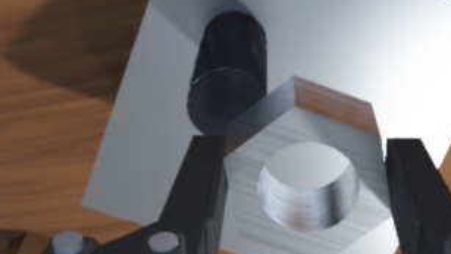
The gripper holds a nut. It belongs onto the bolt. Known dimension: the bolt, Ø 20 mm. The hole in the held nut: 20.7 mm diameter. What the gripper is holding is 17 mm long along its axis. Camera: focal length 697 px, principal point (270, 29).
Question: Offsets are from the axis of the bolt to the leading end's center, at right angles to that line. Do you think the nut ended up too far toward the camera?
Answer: No
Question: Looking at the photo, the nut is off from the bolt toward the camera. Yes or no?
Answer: No
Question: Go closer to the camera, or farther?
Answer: Closer.
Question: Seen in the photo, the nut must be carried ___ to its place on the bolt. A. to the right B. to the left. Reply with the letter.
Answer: B
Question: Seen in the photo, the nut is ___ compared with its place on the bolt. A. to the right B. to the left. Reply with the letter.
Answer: A
